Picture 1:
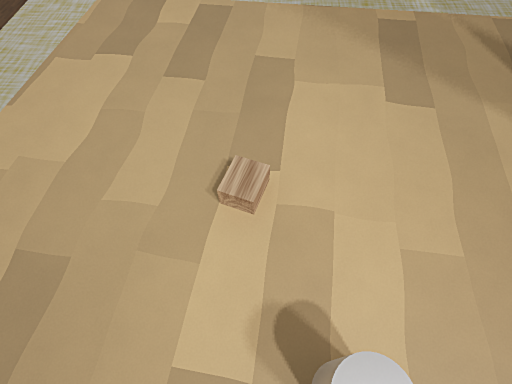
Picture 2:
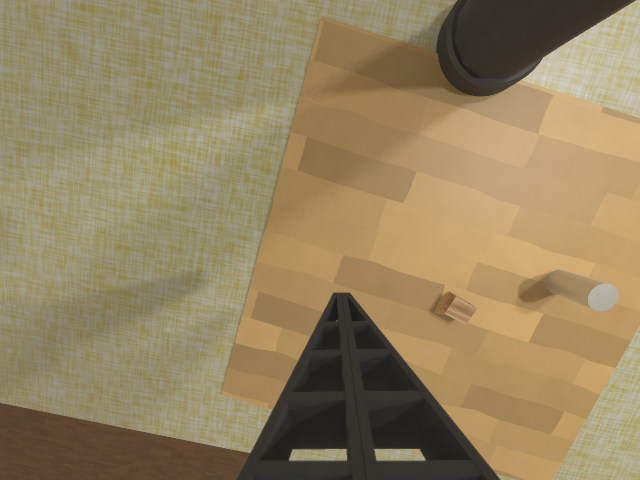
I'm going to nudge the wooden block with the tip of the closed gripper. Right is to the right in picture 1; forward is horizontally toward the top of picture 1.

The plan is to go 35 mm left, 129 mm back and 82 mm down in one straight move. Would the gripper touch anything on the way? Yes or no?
No
